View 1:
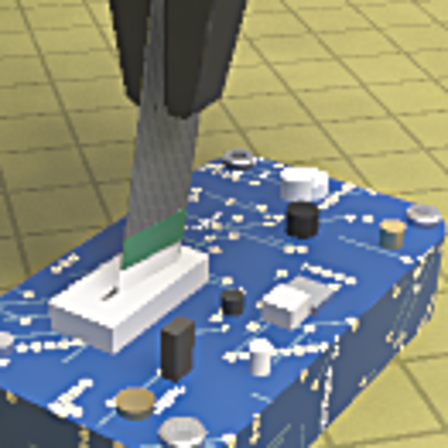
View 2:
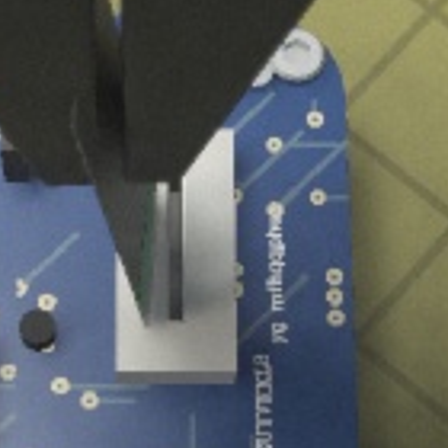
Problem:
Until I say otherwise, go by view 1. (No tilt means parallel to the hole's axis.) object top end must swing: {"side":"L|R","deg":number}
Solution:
{"side":"L","deg":6.3}

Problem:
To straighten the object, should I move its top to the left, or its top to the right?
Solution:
Top to the left

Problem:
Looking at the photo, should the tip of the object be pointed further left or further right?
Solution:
It should be pointed further right.

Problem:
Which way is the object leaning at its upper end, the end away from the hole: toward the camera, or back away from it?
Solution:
Toward the camera

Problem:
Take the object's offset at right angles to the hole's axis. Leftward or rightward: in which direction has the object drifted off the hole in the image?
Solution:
Rightward

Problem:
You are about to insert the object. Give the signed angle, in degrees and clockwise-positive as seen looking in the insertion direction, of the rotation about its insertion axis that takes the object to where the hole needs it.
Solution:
-5.0°

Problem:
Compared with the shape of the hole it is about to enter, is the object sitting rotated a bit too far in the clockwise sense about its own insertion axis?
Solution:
Yes

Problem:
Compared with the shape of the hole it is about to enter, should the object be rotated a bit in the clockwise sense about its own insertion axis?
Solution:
No

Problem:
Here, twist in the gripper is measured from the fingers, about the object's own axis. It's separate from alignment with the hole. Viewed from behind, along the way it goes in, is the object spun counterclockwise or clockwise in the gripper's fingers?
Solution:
clockwise
